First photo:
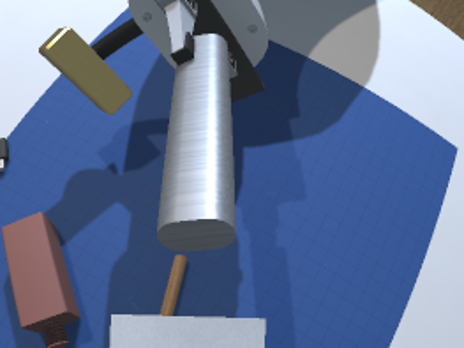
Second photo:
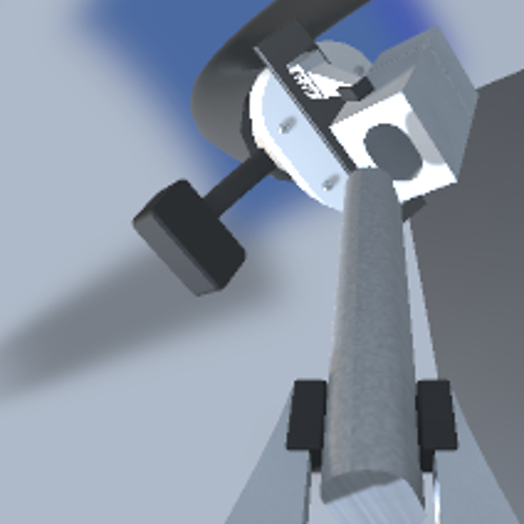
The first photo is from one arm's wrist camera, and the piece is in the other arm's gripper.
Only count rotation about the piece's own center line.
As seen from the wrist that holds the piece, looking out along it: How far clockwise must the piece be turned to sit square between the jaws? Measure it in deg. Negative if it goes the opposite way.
+19
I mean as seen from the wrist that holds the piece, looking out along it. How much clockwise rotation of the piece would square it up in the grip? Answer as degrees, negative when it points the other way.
+19
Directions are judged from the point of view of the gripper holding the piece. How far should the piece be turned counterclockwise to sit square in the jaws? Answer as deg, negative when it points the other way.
-19
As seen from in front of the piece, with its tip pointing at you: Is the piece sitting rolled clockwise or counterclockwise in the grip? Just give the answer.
clockwise
